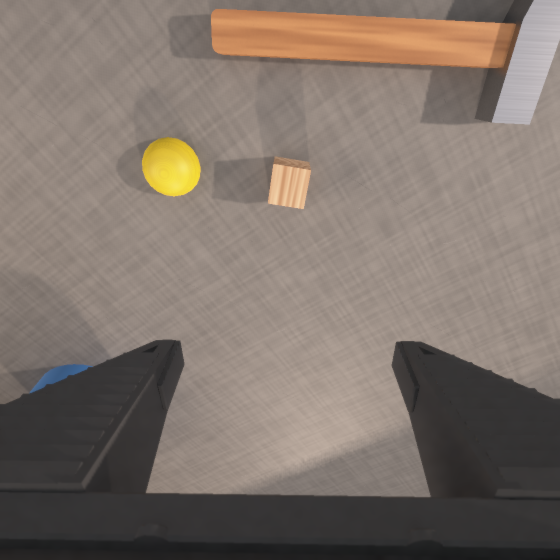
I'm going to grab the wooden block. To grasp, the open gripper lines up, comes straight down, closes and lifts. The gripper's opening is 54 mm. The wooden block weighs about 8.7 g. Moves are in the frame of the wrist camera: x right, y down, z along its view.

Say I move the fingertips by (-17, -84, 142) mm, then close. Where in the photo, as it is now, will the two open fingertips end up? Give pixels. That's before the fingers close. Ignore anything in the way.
(214, 180) and (297, 180)

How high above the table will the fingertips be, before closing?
16 mm

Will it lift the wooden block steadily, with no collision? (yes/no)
no
